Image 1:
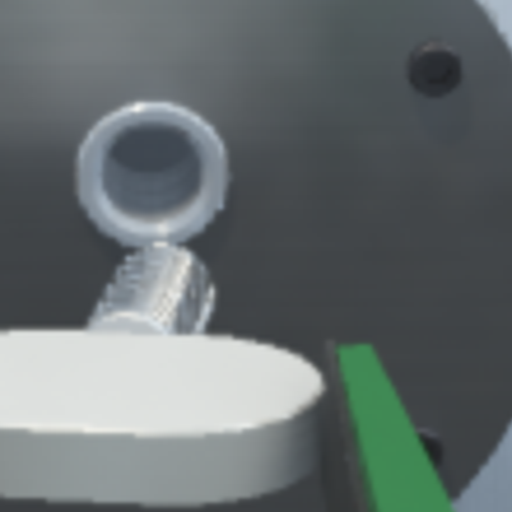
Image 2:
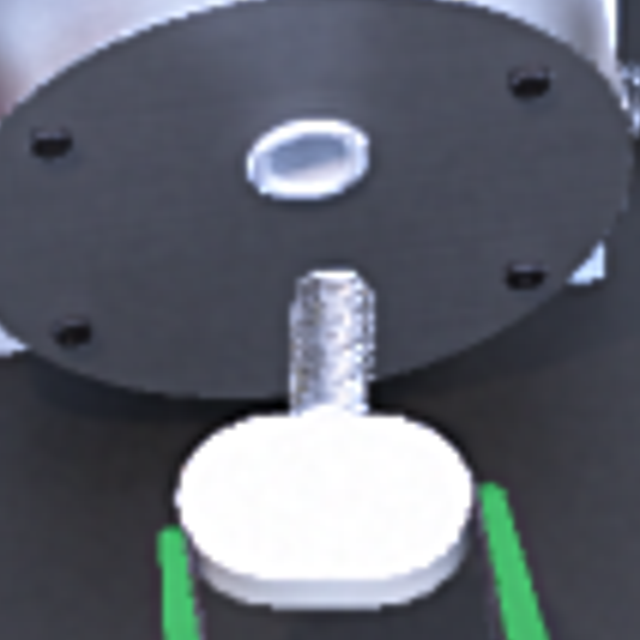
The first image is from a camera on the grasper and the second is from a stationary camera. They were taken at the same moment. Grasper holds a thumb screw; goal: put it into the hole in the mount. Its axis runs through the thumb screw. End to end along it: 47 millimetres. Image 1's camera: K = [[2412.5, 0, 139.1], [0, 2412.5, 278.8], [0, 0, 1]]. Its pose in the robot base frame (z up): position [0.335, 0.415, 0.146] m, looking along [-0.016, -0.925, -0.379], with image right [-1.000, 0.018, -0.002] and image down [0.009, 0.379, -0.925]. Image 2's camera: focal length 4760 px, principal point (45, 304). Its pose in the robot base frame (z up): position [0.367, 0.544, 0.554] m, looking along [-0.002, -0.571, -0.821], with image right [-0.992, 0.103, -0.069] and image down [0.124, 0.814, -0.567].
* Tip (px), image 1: (163, 291)
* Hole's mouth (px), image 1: (152, 178)
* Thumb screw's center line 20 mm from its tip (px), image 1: (132, 356)
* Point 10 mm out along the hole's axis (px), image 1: (154, 213)
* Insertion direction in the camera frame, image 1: [-0.02, -0.38, 0.93]
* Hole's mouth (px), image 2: (309, 165)
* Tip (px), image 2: (333, 293)
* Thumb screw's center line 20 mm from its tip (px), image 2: (328, 416)
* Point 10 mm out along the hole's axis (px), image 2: (320, 228)
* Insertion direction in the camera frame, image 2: [-0.10, -0.81, 0.57]
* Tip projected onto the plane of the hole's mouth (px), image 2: (315, 190)
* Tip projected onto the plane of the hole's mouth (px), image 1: (159, 230)

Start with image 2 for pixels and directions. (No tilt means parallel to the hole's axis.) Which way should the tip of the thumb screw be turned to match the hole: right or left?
Left

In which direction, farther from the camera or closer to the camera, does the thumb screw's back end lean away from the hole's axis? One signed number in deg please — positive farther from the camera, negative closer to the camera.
-6.7

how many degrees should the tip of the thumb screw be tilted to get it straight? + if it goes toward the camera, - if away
+6.7°

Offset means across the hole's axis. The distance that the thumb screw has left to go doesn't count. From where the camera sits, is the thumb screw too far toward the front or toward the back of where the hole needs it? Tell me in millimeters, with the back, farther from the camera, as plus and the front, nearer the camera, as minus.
+5.6 mm

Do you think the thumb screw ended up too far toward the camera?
No

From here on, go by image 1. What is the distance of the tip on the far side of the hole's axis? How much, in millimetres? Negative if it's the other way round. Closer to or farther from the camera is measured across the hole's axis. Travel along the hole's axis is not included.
+5.6

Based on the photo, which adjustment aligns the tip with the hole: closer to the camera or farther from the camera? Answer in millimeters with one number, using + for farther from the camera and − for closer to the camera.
-5.6
